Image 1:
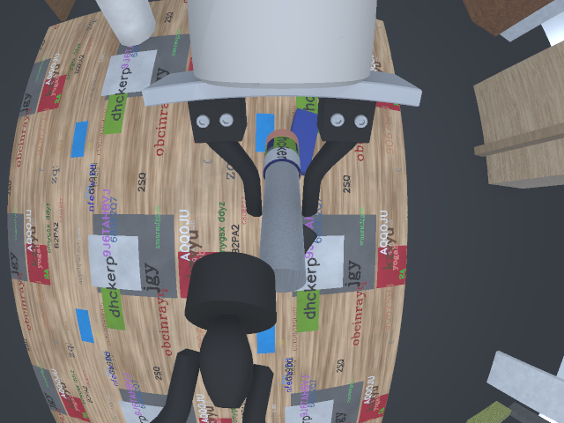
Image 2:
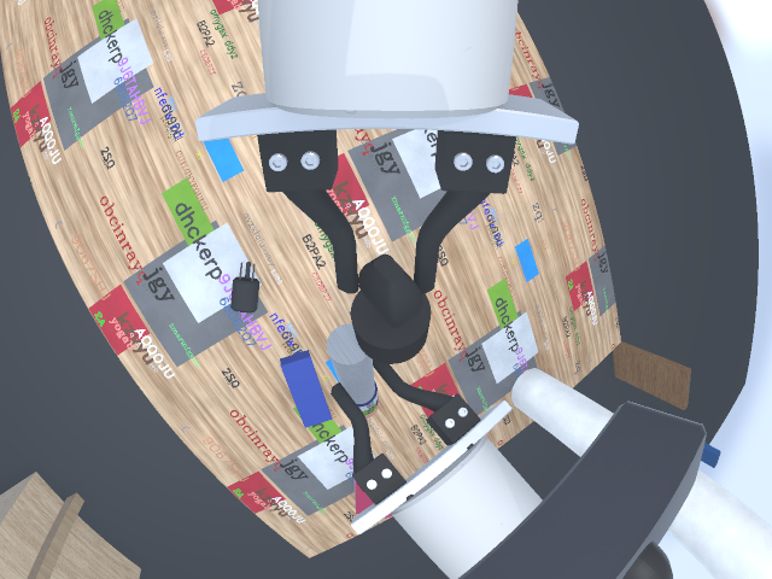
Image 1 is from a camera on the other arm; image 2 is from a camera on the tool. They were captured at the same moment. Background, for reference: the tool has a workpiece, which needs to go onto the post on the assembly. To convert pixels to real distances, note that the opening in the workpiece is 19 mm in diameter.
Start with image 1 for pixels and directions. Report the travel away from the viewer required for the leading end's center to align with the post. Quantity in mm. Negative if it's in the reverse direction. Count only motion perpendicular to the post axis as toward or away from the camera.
4.3
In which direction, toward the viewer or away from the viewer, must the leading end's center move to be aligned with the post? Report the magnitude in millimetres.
Away, 4.3 mm
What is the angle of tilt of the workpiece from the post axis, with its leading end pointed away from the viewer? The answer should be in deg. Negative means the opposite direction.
0.6
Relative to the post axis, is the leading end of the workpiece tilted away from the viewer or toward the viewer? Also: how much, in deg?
Away, 0.6 degrees
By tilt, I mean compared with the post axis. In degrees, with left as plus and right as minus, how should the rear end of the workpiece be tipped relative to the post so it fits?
+2.8°
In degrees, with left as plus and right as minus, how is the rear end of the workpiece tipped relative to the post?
-2.8°
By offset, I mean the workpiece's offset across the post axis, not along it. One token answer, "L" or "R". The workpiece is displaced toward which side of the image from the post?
L
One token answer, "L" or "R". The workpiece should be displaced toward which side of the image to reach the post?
R
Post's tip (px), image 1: [281, 281]
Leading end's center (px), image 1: [233, 276]
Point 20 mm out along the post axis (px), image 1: [281, 334]
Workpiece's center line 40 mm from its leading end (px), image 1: [227, 395]
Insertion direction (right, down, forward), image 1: [0.00, -0.70, 0.71]
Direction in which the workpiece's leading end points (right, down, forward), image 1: [-0.05, -0.70, 0.71]
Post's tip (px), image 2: [348, 343]
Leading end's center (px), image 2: [391, 330]
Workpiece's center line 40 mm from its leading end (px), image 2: [389, 275]
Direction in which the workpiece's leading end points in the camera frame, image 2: [0.03, 0.51, 0.86]
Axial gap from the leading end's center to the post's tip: 1.6 mm
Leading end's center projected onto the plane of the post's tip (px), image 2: [391, 331]
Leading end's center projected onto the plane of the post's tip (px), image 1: [233, 271]
